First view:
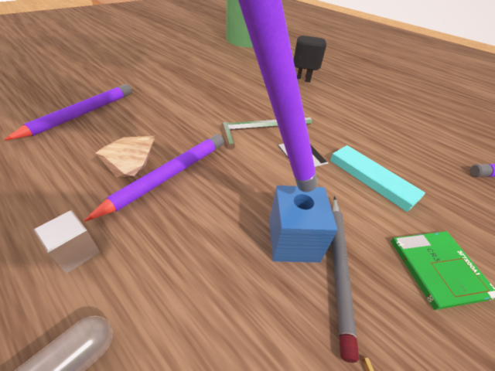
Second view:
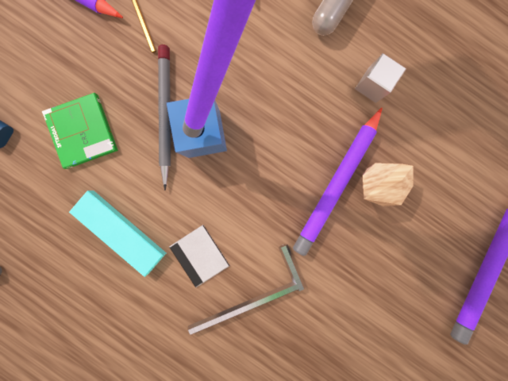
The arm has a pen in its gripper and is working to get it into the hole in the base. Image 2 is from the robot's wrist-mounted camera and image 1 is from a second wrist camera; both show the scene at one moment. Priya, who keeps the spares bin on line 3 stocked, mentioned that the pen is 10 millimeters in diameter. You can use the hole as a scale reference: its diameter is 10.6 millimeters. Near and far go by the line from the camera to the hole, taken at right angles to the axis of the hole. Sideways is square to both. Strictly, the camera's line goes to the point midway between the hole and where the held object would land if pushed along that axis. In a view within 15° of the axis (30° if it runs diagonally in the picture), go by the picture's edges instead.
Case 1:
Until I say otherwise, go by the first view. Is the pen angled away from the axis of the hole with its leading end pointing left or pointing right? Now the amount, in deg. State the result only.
right, 17°

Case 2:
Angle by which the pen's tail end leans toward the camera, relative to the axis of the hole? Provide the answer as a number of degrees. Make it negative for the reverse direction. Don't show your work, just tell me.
18

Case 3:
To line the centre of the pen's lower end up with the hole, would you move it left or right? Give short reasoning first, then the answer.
Leading end at [307, 184], hole at [303, 201]
Gap along the axis ≈ 9.7 mm
Pushed straight in, it lands at [303, 197]
Its miss has a component of 1.9 px left
Scale that way ≈ 1.98 px/mm
Offset = 1.9 / 1.98 = 1.0 mm
Answer: right

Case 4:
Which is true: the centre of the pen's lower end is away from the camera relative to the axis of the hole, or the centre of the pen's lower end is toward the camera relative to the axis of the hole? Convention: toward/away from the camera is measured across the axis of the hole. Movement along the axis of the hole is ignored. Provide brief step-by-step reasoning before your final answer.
The first view: leading end at [307, 184], hole at [303, 201]
The second view: leading end at [192, 129], hole at [195, 128]
Let g be the gap along the axis, d the offset away from the first view's camera, and s the offset to the right in the first view
s ≈ -1.0 mm
In the first view it looks 8.6 mm out along the axis: 0.7 g + 0.72 d = 8.6
In the second view it looks -1.6 mm across the axis (right is positive): -0.84 d - 0.55 s = -1.6
Solving: g = 9.7 mm, d = 2.6 mm
Answer: away

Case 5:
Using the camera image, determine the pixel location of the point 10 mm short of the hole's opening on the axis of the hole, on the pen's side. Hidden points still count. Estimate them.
[308, 188]

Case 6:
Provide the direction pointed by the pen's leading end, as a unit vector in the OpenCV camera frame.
[0.32, 0.54, 0.78]

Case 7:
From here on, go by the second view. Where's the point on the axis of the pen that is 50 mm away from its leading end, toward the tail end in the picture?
[211, 70]

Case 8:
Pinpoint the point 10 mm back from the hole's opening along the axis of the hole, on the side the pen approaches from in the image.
[191, 124]

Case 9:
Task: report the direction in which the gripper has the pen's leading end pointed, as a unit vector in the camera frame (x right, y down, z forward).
[-0.35, 0.22, 0.91]

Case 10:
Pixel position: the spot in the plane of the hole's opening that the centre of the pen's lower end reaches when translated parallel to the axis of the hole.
[195, 133]
